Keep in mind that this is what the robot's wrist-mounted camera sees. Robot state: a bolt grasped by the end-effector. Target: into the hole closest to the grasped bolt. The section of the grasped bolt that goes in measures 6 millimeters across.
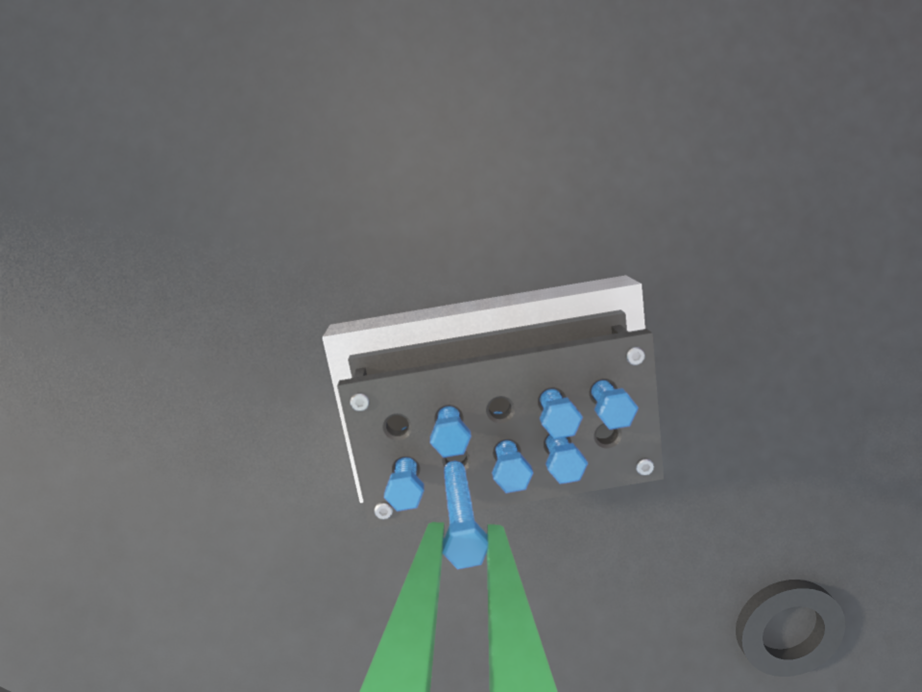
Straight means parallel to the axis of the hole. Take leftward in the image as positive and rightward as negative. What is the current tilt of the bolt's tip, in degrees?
2°

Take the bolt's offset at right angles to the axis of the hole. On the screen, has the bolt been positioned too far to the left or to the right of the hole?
It has been positioned too far to the left.

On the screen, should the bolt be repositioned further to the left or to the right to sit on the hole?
It should be repositioned further to the right.

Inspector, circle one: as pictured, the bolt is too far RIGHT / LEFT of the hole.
Left
